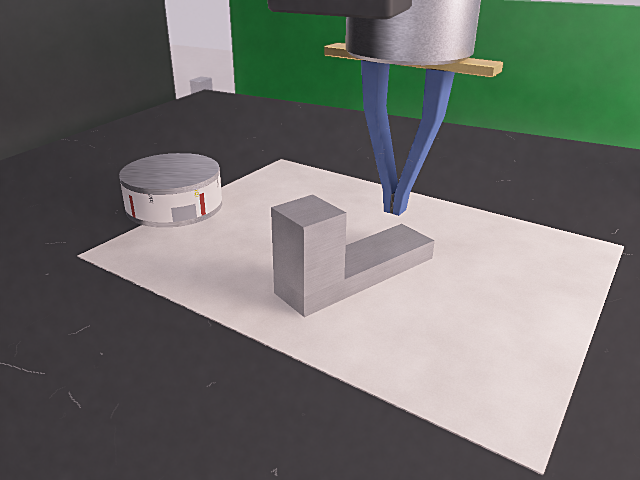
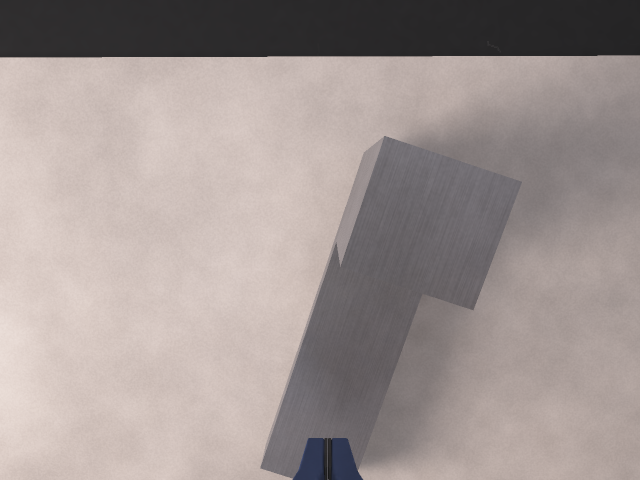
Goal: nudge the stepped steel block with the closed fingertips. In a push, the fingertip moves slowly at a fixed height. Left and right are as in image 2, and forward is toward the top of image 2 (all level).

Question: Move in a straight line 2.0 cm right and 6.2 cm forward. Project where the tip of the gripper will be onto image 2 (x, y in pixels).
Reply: [397, 259]

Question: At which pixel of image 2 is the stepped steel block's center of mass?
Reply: [378, 281]

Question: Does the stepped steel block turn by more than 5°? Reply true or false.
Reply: false

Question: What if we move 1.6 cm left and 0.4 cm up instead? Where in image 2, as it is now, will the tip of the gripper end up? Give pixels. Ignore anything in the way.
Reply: [275, 464]

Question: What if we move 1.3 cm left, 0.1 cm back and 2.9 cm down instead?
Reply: [293, 413]

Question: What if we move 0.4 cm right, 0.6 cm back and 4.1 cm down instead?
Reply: [337, 412]

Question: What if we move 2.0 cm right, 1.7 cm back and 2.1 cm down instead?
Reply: [384, 467]

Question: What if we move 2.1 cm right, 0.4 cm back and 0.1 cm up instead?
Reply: [397, 472]

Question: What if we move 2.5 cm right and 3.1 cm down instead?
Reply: [394, 410]
